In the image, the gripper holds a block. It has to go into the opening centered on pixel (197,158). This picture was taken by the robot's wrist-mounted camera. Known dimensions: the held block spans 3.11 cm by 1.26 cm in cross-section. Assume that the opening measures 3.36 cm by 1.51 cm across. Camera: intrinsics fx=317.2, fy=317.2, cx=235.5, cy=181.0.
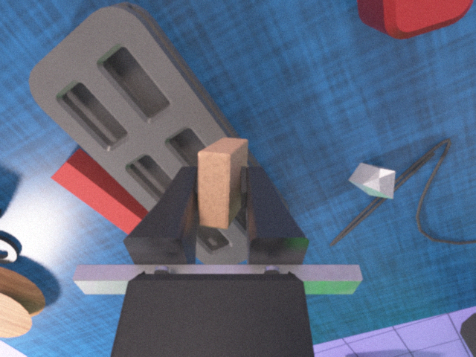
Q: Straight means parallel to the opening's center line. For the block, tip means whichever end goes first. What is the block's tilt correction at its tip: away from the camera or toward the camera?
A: The tip needs 14.4° toward the camera.

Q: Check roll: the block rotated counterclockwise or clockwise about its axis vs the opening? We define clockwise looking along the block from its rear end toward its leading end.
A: Clockwise

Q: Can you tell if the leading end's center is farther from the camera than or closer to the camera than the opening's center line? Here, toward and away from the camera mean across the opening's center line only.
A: Closer

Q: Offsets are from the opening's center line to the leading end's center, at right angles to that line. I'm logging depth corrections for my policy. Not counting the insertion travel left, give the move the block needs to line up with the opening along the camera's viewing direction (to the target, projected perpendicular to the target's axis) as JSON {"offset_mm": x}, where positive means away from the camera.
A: {"offset_mm": 8.7}
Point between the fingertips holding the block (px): [222, 175]
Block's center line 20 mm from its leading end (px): [223, 181]
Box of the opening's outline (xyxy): [166, 128, 226, 185]
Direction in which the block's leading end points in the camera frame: [0.23, -0.29, 0.93]
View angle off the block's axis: 20.4 deg
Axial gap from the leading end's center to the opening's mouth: 19.2 mm
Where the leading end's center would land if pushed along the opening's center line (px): [235, 150]
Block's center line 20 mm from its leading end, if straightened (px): [233, 193]
